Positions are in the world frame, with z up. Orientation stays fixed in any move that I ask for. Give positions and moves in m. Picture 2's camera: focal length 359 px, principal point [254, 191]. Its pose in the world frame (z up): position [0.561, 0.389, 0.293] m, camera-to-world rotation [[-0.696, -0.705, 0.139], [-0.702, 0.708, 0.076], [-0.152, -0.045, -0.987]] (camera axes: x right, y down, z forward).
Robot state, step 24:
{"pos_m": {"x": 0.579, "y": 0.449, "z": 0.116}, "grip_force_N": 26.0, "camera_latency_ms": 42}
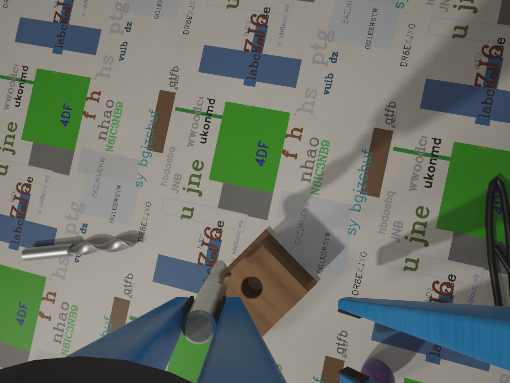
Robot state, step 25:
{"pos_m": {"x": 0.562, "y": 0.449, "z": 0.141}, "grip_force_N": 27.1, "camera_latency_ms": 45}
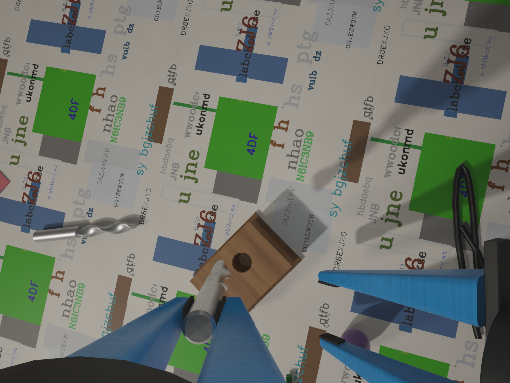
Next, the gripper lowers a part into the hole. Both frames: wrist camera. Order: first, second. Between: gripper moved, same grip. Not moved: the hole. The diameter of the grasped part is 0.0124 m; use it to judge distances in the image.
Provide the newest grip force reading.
27.1 N

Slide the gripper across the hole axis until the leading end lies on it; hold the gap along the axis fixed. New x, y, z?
{"x": 0.558, "y": 0.447, "z": 0.141}

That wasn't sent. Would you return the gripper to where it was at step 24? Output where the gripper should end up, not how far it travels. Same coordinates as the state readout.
{"x": 0.579, "y": 0.449, "z": 0.116}

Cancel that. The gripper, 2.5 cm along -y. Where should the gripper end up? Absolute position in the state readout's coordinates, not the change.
{"x": 0.562, "y": 0.424, "z": 0.141}
